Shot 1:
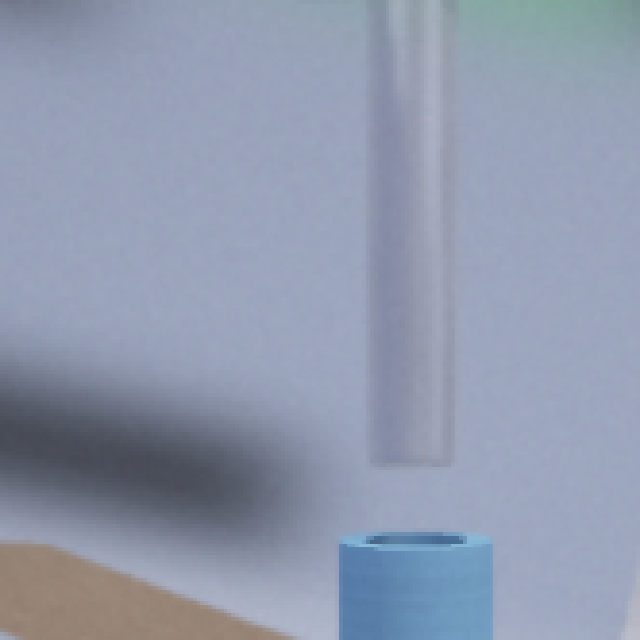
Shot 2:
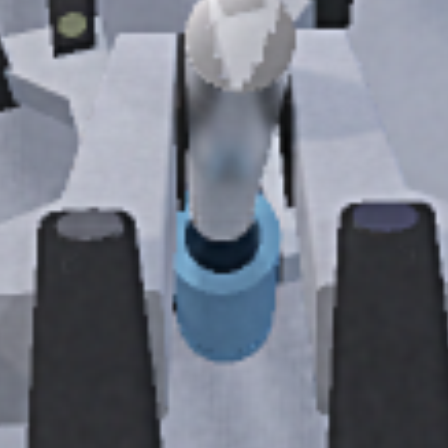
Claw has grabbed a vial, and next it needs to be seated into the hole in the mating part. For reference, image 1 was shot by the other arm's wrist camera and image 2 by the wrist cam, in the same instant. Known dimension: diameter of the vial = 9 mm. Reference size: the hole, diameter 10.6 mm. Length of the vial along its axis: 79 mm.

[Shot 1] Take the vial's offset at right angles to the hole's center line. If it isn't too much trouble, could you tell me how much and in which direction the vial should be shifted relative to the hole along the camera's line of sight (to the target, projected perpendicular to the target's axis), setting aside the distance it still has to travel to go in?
1.5 mm away from the camera
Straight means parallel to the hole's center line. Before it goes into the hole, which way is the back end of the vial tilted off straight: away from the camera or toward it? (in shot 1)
The back end is tilted 8° away from the camera.
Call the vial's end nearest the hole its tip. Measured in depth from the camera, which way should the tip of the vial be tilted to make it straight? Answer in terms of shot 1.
Away from the camera
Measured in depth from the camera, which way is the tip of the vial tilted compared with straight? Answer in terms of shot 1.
Toward the camera
